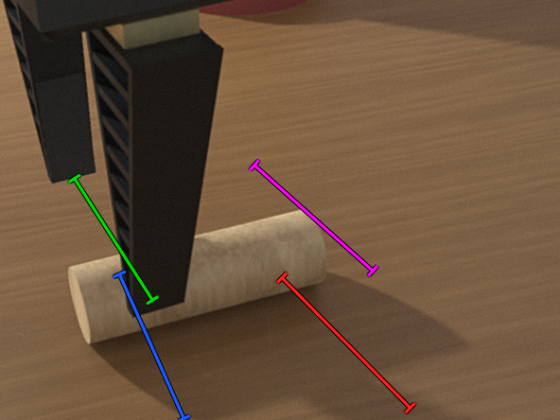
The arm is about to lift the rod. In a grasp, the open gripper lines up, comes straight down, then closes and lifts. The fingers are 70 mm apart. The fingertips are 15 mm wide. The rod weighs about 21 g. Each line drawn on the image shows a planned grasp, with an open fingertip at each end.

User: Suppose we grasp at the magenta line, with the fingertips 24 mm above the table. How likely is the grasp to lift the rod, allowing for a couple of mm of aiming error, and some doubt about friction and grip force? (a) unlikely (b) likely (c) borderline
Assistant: a
